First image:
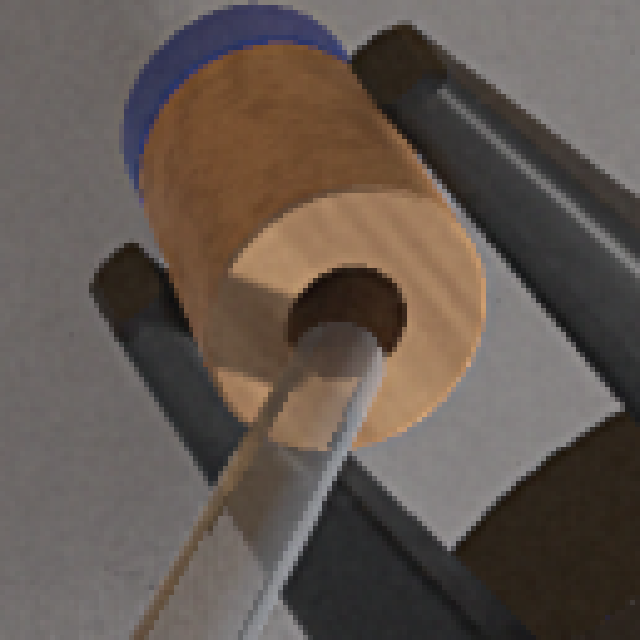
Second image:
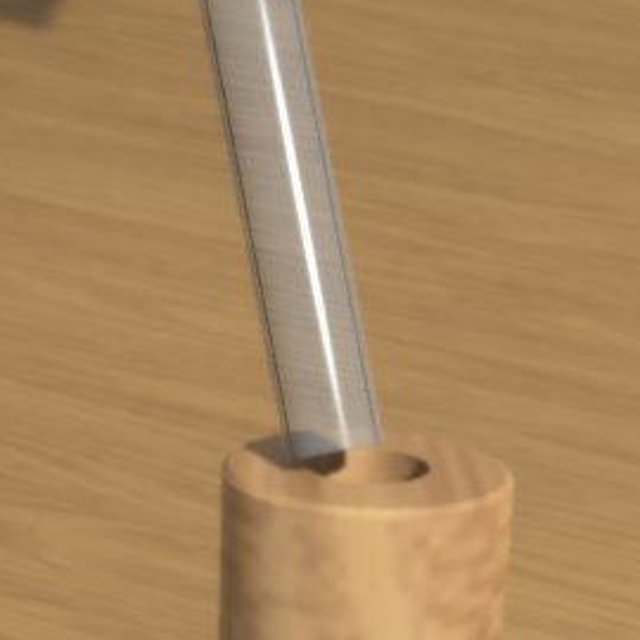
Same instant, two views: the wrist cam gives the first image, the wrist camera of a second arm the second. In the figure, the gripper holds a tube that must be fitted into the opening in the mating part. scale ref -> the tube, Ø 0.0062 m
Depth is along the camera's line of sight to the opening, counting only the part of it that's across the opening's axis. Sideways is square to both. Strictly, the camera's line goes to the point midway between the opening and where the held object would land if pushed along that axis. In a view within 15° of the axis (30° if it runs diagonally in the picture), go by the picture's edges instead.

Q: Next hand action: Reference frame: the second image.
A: Swing the tube's tail end 13° right and 16° closer to the camera, pivoting on its tip. Move the tube 2.0 mm right and 1.6 mm farther from the camera. Then slide it straight in.
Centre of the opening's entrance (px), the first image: (346,323)
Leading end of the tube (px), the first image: (337,367)
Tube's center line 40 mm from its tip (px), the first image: (218,590)
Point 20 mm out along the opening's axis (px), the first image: (411,447)
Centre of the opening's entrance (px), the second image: (367,465)
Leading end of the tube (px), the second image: (335,451)
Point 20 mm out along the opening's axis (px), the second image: (383,142)
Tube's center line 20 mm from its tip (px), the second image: (275,135)
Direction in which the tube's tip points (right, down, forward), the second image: [0.19, 0.98, 0.01]
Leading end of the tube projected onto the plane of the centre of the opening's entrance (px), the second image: (334,471)
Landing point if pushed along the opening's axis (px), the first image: (333,359)
